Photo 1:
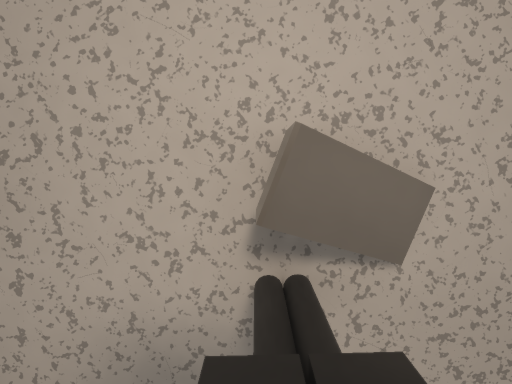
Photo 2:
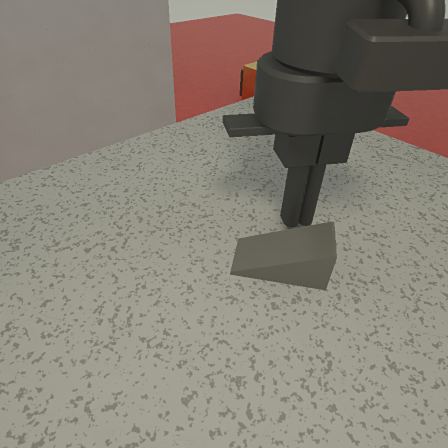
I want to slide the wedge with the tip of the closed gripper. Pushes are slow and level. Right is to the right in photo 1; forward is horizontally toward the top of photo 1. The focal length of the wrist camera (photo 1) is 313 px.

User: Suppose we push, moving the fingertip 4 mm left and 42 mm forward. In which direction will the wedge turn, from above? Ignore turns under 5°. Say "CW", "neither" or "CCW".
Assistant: CW

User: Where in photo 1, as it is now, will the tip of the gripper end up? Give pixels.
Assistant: (274, 199)

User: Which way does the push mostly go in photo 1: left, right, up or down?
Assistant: up

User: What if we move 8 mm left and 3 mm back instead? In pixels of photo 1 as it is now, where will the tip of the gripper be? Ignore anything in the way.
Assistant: (264, 302)
